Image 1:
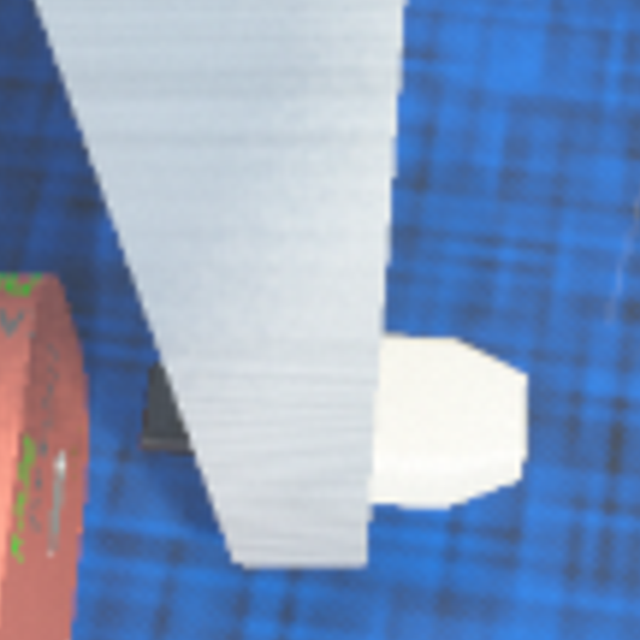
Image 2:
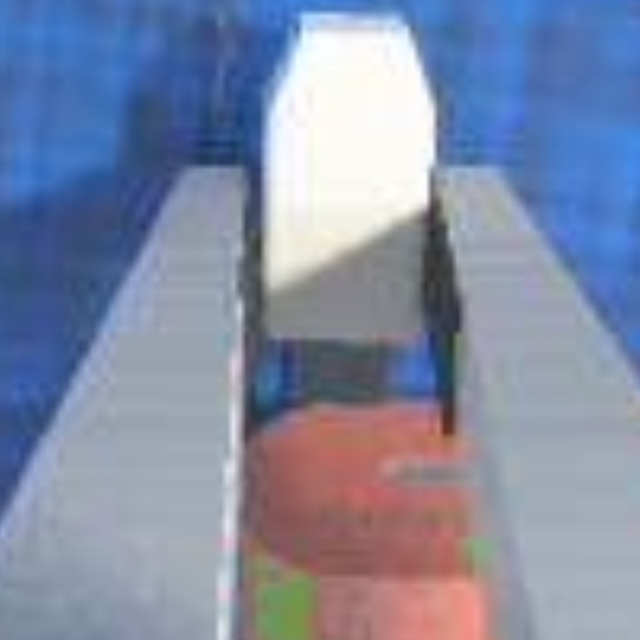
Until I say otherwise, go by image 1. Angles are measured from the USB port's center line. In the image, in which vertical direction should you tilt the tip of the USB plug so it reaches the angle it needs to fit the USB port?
Down
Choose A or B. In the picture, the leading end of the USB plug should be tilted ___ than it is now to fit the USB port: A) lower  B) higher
A
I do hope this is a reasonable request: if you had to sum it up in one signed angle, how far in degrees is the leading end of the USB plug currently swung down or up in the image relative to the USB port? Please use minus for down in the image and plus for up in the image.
+2°
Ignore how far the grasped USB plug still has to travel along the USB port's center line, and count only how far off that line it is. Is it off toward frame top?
Yes
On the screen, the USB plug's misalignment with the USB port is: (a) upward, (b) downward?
(a) upward
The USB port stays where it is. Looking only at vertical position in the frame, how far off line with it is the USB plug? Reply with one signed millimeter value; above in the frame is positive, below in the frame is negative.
+7.8 mm
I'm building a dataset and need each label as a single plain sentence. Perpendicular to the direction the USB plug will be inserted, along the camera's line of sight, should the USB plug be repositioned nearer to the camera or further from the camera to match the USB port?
It should be repositioned nearer to the camera.
